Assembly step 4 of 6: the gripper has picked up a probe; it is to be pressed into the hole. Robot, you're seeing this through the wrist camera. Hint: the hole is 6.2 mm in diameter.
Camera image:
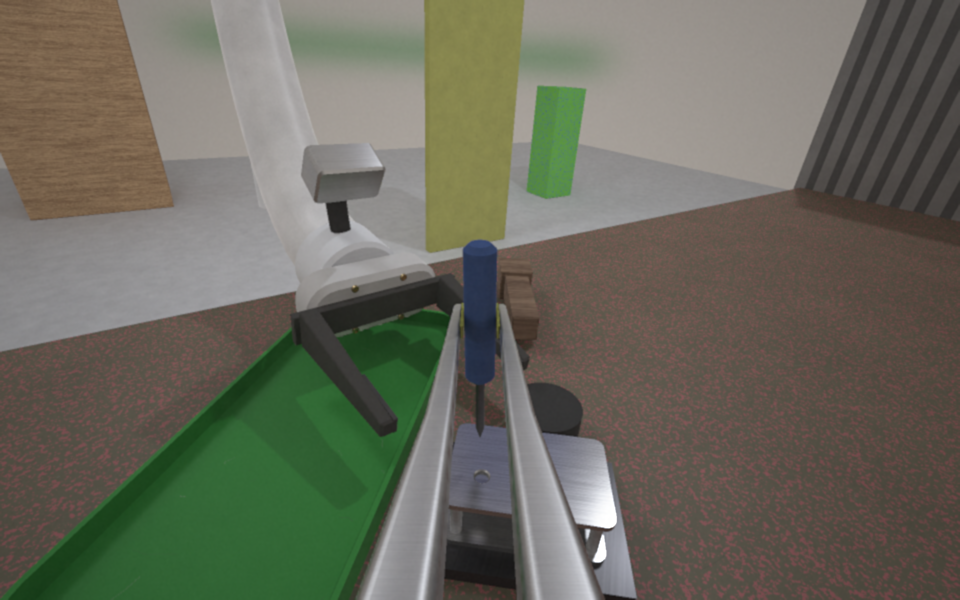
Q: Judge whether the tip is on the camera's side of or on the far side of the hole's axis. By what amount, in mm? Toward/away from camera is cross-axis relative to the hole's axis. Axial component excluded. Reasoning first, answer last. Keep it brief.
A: Tip at [480, 436], hole at [481, 476]
Gap along the axis ≈ 13.0 mm
Pushed straight in, it lands at [478, 458]
Its miss has a component of 17.2 px away from the camera
Scale that way ≈ 1.88 px/mm
Offset = 17.2 / 1.88 = 9.1 mm
Final answer: far side, 9.1 mm

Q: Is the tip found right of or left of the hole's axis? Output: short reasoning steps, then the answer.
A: Tip at [480, 436], hole at [481, 476]
Gap along the axis ≈ 13.0 mm
Pushed straight in, it lands at [478, 458]
Its miss has a component of 4.8 px left
Scale that way ≈ 2.33 px/mm
Offset = 4.8 / 2.33 = 2.1 mm
Final answer: left

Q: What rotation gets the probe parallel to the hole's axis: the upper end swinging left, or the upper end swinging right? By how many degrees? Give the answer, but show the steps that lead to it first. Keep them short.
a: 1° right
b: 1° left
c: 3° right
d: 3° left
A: Tip at [480, 436]
50 mm back along its center line: [480, 338]
If it were straight, that would be at [487, 337]
The difference has a component of 7.1 px left
At about 2.7 px/mm, that's 7.1 / 2.7 = 2.6 mm
Its upper end leans asin(2.6 / 50) = 3° that way, so its tip points right
Final answer: c

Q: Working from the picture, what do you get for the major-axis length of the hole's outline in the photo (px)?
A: 15 px

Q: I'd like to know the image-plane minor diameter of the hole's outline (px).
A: 12 px

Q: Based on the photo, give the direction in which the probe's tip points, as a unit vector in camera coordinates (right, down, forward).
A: [0.00, 0.88, 0.47]

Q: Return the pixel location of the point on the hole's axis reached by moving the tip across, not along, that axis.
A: [483, 454]

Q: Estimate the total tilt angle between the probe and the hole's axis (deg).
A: 3°
